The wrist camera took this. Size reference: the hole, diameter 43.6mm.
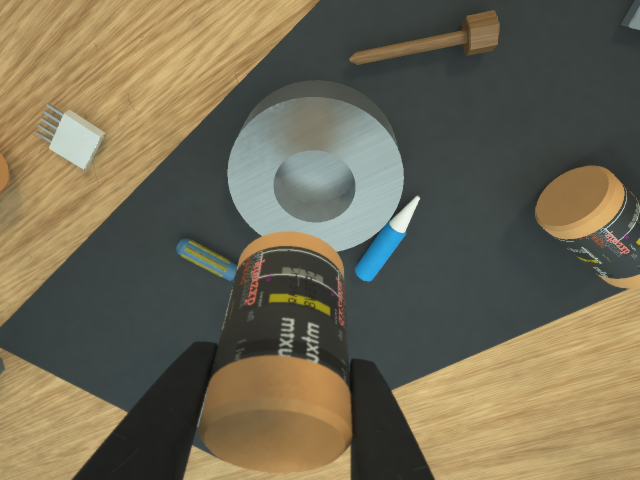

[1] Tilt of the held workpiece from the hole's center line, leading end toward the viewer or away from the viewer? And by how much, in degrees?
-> 3 degrees toward
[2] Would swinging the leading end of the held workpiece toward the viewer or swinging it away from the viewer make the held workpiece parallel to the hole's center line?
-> Away
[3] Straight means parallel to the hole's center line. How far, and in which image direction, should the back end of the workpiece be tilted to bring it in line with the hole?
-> 2° to the left
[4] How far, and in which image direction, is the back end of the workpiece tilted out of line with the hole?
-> 2° to the right
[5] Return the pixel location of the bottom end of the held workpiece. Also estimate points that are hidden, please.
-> (291, 269)
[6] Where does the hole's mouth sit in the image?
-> (314, 188)
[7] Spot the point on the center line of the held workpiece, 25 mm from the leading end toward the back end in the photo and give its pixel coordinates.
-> (286, 318)
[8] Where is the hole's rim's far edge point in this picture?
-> (310, 222)
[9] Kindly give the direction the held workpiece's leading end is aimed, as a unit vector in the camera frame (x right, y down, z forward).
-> [0.02, -0.63, 0.77]
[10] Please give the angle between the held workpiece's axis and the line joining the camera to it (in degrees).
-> 44
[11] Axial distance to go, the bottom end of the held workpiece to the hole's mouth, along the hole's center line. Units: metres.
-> 0.0660 m
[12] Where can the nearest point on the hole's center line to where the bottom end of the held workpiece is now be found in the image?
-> (306, 270)
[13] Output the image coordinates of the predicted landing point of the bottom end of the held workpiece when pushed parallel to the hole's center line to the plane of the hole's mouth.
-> (303, 187)
